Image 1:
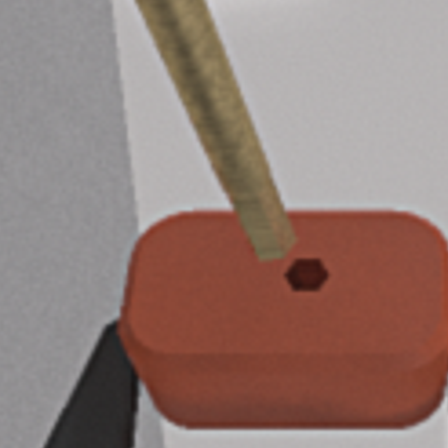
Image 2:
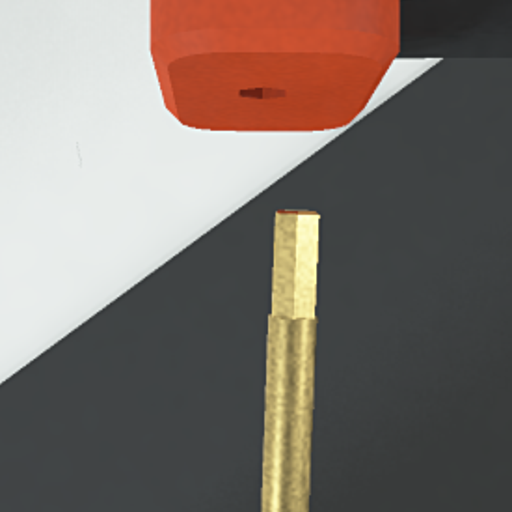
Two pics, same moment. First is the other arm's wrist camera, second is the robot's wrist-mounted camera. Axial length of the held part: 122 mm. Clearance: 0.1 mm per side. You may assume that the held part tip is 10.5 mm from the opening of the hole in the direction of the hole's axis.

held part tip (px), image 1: x=273, y=244
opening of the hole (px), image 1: x=306, y=274
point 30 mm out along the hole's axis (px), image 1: x=277, y=73
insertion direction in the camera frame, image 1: [0.00, 0.52, 0.85]
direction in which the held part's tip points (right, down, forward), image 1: [0.14, 0.54, 0.83]
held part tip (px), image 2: x=296, y=210
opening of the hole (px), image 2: x=263, y=93
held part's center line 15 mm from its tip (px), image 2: x=290, y=367
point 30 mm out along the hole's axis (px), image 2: x=262, y=419
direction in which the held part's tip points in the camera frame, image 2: [0.03, -0.99, -0.15]
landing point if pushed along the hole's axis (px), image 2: x=297, y=98
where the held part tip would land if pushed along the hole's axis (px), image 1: x=284, y=301

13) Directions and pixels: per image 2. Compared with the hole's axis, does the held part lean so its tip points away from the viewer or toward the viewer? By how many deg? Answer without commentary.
8.2° toward

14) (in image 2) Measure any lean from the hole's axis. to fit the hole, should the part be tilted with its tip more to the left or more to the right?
left

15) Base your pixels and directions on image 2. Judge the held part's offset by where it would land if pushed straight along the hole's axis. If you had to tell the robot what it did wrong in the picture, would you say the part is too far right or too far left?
I'd say it's too far right.

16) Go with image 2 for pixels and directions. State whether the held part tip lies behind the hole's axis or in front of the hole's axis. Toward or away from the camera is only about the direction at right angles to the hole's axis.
behind

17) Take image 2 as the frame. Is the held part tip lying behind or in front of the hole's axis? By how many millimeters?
2.4 mm behind
